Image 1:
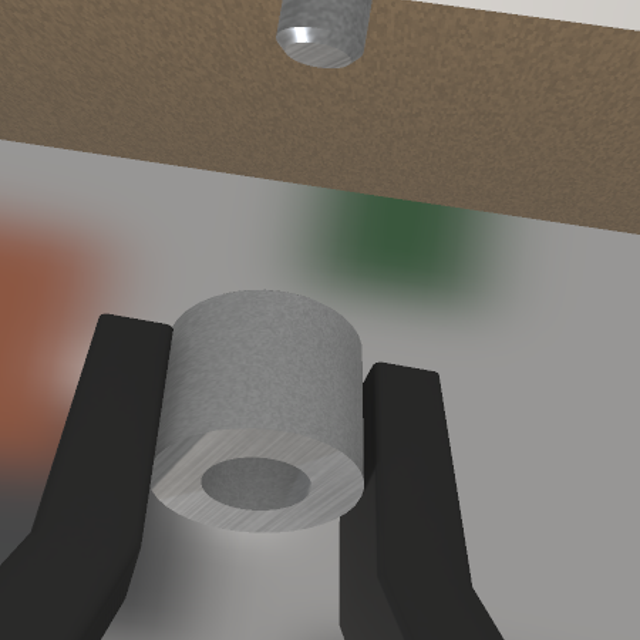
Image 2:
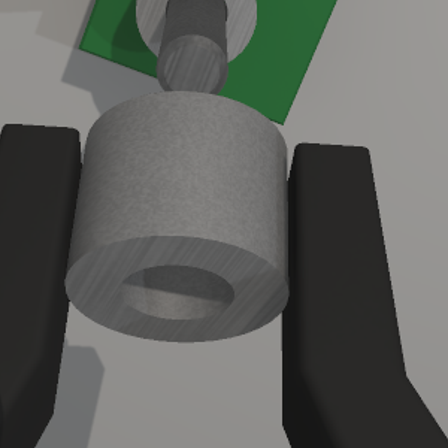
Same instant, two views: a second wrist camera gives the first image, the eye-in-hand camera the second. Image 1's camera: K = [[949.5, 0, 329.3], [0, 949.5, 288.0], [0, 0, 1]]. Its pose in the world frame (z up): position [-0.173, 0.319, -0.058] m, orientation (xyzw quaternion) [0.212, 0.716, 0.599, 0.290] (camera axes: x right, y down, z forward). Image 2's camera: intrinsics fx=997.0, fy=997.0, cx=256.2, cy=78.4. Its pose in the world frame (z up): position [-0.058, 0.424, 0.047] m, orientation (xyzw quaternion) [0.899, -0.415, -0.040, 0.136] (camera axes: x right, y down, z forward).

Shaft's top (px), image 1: x=318, y=55
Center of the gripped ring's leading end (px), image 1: x=265, y=350
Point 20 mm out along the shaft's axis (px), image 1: x=291, y=211
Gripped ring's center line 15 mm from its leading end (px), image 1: x=258, y=459
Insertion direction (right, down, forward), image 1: [0.16, -0.98, 0.11]
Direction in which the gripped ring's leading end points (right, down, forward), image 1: [0.01, -0.77, 0.64]
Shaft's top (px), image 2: x=192, y=72
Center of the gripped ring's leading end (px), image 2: x=187, y=152
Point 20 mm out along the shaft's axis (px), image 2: x=189, y=112
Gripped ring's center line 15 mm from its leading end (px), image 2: x=179, y=266
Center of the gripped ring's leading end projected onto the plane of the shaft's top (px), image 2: x=193, y=67
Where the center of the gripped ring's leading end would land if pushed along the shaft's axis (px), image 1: x=315, y=57
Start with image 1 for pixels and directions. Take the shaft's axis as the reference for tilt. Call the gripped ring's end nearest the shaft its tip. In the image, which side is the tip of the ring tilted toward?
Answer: Left
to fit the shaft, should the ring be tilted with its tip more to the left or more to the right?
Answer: right
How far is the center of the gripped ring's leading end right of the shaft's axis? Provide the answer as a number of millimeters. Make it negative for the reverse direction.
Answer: -0.2
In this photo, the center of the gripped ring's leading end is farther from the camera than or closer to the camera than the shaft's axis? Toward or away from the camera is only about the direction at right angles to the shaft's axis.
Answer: Farther
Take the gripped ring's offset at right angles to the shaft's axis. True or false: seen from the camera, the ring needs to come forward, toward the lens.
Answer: True
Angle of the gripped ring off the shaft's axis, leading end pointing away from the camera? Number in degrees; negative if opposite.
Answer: 33.9
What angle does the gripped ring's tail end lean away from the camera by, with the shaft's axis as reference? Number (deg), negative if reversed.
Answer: -33.9
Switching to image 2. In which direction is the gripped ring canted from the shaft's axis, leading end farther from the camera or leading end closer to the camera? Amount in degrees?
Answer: Closer, 34.2 degrees
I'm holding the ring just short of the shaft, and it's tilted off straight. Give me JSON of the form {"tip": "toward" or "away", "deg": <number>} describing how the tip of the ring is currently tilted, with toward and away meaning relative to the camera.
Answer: {"tip": "toward", "deg": 34.2}
